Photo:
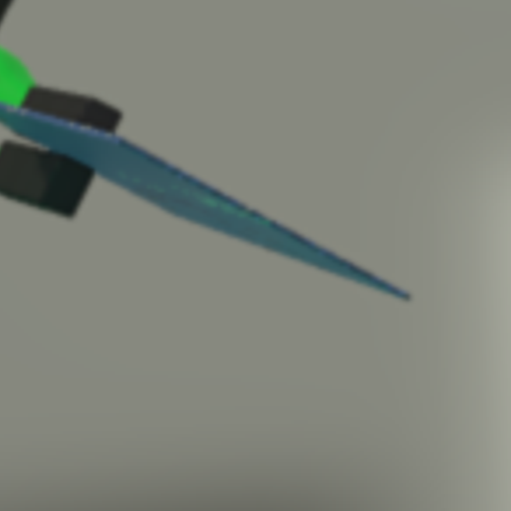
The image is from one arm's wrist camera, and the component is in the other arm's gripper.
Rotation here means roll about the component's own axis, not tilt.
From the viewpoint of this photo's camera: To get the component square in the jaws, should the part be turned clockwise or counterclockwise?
counterclockwise
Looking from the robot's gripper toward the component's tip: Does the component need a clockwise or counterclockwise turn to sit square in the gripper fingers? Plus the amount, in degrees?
clockwise, 2.3°
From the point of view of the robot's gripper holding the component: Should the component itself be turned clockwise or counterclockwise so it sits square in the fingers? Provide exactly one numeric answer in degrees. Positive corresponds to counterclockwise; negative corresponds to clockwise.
-2.3
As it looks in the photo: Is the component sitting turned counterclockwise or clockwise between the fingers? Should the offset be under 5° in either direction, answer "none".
none
